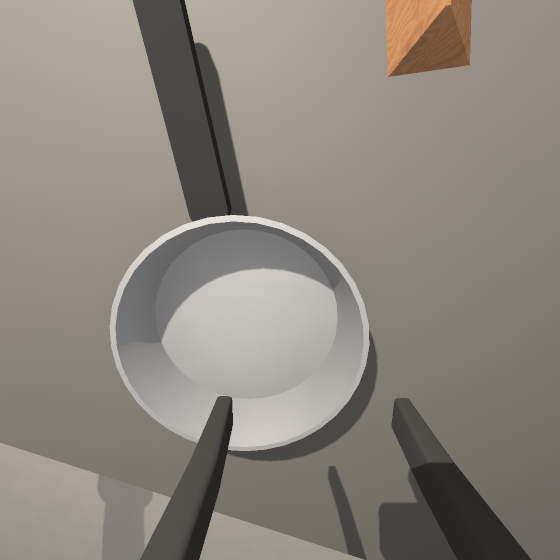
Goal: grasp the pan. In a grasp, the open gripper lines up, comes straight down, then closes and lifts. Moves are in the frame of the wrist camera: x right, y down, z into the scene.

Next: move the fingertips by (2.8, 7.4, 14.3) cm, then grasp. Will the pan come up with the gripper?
No.
